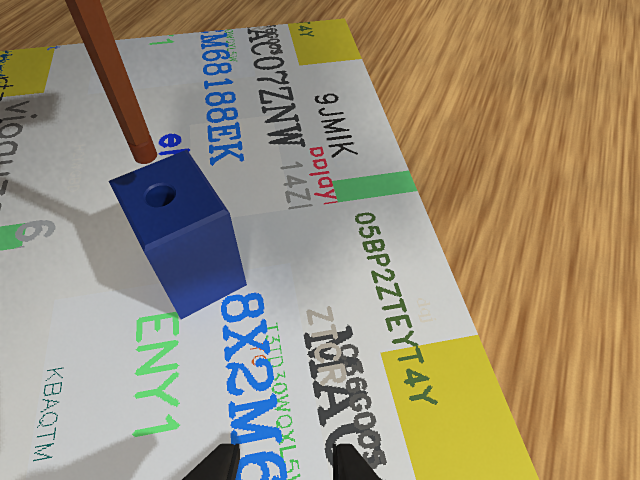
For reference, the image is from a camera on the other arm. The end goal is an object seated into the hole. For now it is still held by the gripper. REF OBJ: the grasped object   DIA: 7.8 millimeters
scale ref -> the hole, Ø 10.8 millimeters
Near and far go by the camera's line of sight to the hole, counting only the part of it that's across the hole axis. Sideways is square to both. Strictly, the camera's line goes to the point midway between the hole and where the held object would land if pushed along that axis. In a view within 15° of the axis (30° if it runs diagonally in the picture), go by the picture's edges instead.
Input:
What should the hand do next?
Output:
It's lined up and straight, so guide it straight in.
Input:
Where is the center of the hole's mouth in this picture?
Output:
(159, 194)
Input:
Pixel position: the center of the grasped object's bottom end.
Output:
(146, 158)
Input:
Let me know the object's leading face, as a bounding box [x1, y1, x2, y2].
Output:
[138, 152, 155, 163]
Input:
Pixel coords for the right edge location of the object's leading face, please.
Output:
(154, 155)
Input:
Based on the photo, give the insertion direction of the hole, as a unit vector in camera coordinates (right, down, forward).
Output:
[-0.01, 0.58, 0.81]
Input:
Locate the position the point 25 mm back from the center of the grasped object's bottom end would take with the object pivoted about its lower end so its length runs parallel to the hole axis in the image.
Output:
(121, 98)
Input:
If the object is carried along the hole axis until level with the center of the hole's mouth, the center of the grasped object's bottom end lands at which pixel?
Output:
(160, 192)
